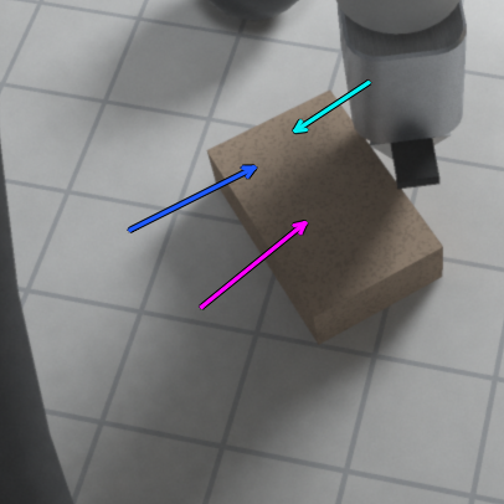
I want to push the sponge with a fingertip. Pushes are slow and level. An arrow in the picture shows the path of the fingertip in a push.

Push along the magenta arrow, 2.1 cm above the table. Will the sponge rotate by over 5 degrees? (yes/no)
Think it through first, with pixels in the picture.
The push goes from (201, 306) to (305, 223).
In the picture, it goes mostly right.
The center of mass is at (324, 213). Projected to the push's height, it's at (323, 206).
The push's line passes through the center of mass.
Pushing right, through the center of mass, slides it with almost no turn.
Answer: no
